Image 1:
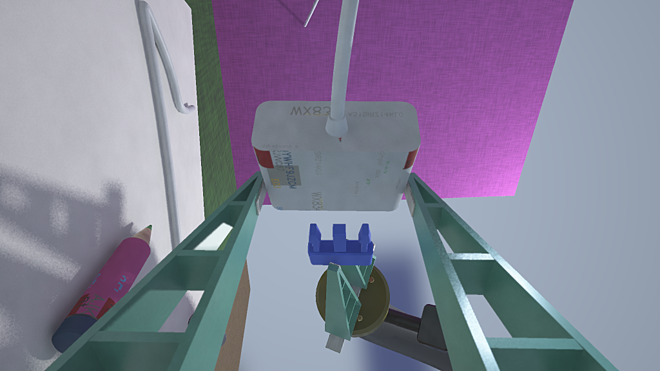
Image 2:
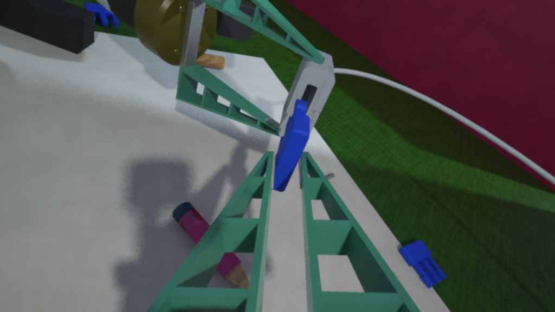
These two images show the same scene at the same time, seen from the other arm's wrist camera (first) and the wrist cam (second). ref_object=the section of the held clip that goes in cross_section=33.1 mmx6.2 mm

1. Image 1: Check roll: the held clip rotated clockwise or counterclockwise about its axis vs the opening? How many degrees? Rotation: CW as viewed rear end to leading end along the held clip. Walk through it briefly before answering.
Across its leading end, its midline runs from (309, 229) to (368, 229)
Matched to the opening, that would run from (309, 229) to (368, 228)
So it's rolled about 0°
Answer: 0°
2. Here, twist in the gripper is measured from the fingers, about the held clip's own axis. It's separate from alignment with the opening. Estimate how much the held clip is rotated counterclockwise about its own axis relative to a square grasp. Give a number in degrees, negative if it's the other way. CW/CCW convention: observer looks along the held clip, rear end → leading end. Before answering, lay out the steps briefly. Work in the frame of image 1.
Across its leading end, its midline runs from (309, 229) to (368, 229)
Square in the fingers, that would run from (311, 220) to (367, 238)
So it's rolled about 19° clockwise
Answer: -19
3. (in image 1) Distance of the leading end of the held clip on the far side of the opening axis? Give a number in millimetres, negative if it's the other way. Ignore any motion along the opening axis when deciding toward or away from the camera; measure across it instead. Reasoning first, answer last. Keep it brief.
Image 1: leading end at (339, 229), opening at (335, 191)
Image 2: leading end at (292, 122), opening at (303, 107)
Let g be the gap along the axis, d the offset away from image 1's camera, and s the offset to the right in image 1
s ≈ 2.0 mm
In image 1 it looks 19.1 mm out along the axis: 0.5 g - 0.87 d + 0.01 s = 19.1
In image 2 it looks 8.9 mm out along the axis: 0.44 g + 0.24 d - 0.87 s = 8.9
Solving: g = 27.5 mm, d = -6.1 mm
Answer: -6.1
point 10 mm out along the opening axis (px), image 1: (335, 201)
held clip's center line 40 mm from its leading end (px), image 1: (340, 256)
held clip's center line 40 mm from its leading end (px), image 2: (287, 158)
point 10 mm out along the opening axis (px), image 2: (302, 114)
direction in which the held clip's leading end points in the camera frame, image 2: [0.10, -0.54, 0.83]
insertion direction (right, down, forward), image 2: [0.12, -0.57, 0.81]
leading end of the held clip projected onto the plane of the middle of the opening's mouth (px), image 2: (295, 102)
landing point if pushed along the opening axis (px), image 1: (340, 203)
